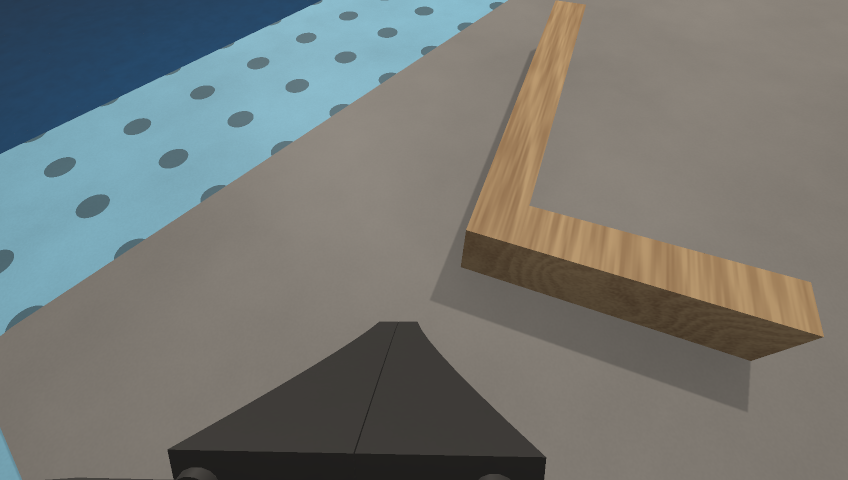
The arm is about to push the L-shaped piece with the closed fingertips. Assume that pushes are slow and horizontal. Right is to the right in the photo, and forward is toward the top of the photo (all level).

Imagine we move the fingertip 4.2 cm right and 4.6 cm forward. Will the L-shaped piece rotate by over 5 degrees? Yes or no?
No
